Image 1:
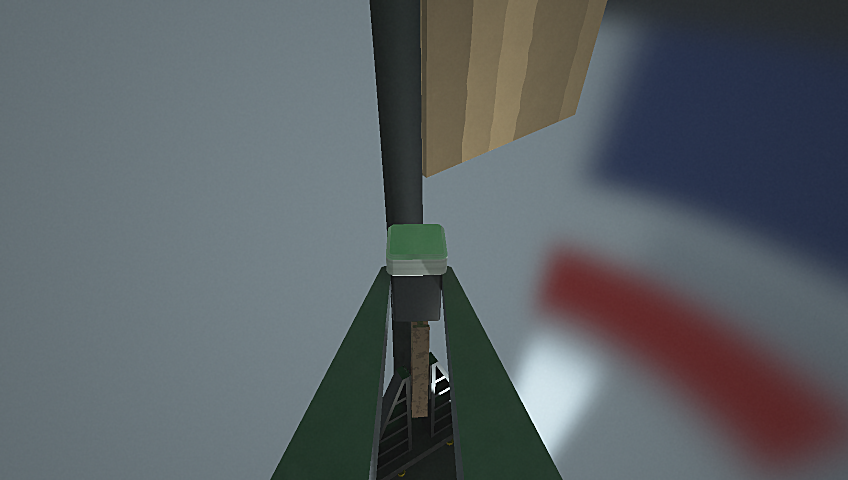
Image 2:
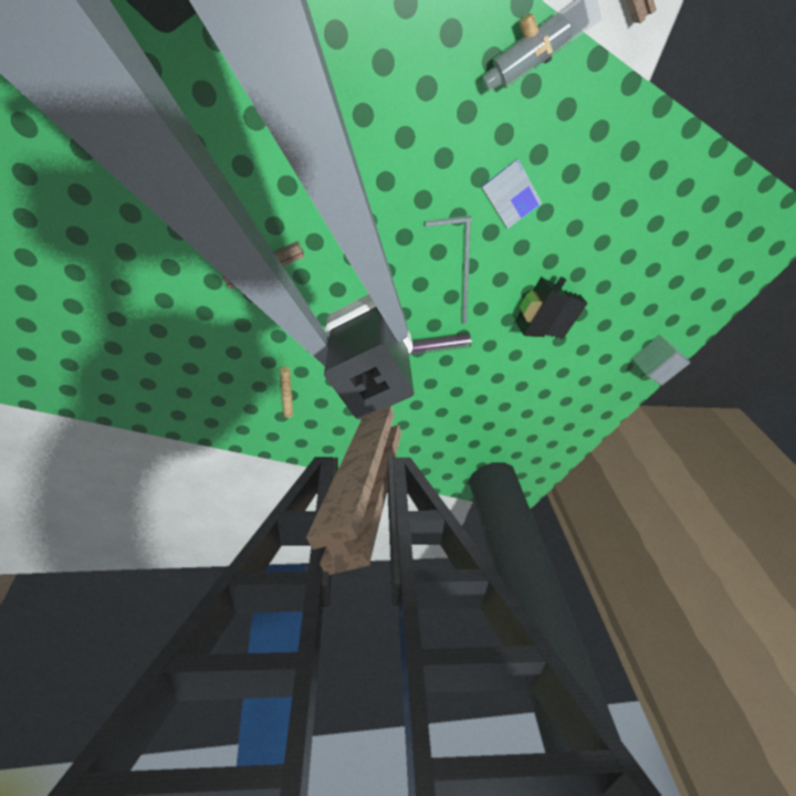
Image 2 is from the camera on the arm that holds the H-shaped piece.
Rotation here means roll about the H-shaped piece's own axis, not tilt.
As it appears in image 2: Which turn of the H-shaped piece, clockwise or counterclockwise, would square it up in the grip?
Clockwise
